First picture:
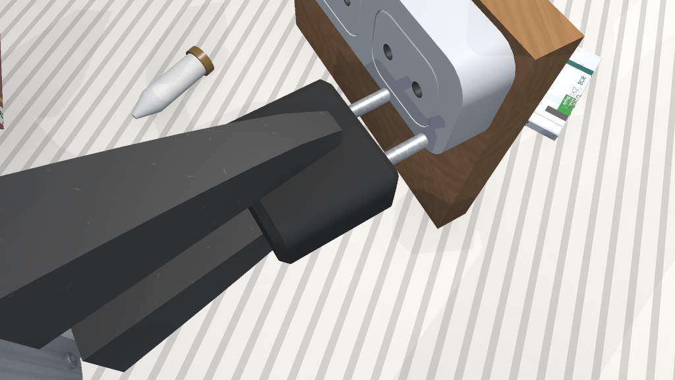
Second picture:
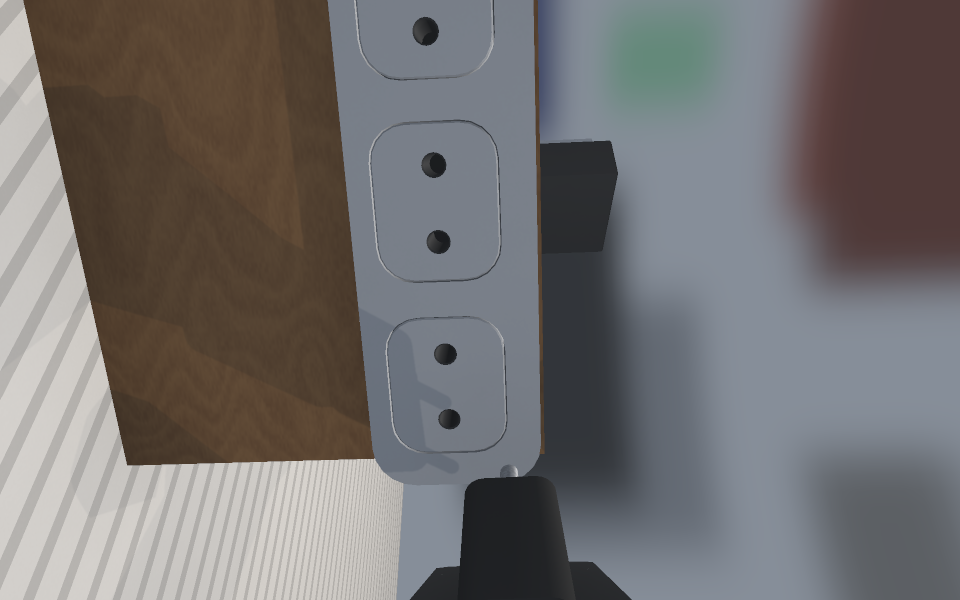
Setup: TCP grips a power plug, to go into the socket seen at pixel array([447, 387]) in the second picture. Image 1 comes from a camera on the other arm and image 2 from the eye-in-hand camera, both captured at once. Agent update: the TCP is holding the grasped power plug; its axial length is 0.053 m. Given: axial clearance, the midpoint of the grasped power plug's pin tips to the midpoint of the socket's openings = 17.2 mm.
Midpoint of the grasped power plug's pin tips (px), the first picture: (405, 115)
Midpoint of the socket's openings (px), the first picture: (402, 70)
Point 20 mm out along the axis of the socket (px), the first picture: (353, 92)
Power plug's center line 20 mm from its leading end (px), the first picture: (348, 145)
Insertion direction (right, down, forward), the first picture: [0.87, -0.44, 0.22]
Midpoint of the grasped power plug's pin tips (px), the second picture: (510, 503)
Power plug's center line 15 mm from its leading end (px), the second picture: (513, 545)
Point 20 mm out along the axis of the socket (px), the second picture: (441, 421)
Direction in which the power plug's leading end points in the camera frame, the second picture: [0.02, -0.29, 0.96]
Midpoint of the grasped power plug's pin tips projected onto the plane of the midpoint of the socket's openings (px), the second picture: (508, 467)
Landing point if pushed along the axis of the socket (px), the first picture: (453, 93)
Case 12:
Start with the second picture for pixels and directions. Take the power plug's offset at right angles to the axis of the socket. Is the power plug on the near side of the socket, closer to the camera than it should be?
No
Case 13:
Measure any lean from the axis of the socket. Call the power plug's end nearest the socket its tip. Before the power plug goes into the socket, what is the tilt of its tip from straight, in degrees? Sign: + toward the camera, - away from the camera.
+2°
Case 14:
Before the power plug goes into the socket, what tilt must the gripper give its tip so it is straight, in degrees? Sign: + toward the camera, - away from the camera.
-2°
